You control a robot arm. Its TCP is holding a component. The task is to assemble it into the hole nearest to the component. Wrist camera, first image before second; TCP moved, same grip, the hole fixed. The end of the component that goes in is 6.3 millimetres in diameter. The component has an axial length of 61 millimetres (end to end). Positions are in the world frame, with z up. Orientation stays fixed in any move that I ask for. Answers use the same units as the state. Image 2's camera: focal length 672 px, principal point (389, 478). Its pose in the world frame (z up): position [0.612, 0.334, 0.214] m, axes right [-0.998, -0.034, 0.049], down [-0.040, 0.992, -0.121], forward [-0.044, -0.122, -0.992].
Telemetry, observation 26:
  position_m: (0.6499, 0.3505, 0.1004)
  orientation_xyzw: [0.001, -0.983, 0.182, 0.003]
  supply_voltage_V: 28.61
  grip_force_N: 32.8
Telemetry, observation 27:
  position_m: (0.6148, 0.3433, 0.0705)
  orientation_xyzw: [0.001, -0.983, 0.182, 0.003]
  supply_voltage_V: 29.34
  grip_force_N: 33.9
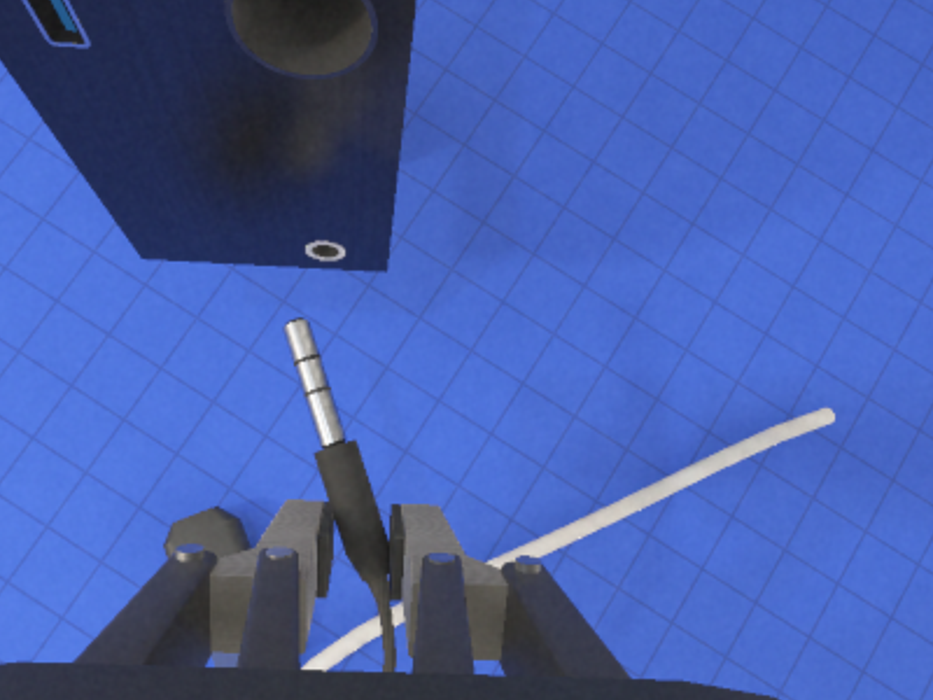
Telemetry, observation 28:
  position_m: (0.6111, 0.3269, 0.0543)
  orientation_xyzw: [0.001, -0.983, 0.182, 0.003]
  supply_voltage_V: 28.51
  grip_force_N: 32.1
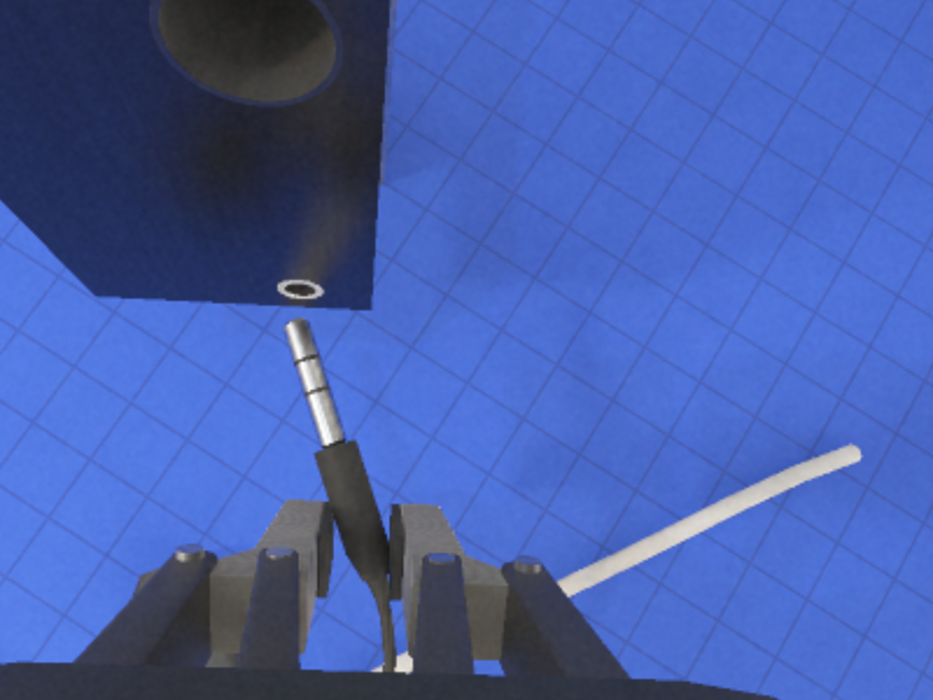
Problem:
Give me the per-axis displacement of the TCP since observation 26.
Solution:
(-0.0388, -0.0236, -0.0461)

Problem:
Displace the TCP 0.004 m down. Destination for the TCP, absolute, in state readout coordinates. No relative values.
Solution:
(0.6111, 0.3269, 0.0503)
